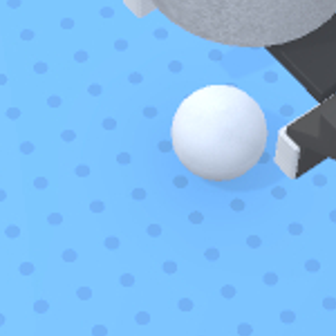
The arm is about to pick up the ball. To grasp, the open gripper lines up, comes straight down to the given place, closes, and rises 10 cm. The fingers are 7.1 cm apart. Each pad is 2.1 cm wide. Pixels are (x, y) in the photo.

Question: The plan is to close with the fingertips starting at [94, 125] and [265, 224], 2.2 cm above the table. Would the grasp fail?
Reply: Yes
